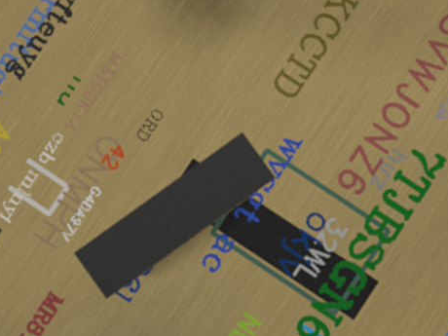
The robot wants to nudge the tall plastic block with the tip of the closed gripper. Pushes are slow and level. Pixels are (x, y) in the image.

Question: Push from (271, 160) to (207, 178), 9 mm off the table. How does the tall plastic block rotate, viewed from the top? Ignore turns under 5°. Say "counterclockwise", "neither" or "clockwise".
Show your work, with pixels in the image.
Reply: In the image, it goes mostly left.
The center of mass is at (180, 219). Projected to the push's height, it's at (183, 222).
The push's line passes above the center of mass.
Pushing left, above the center of mass, turns it counterclockwise.
Answer: counterclockwise
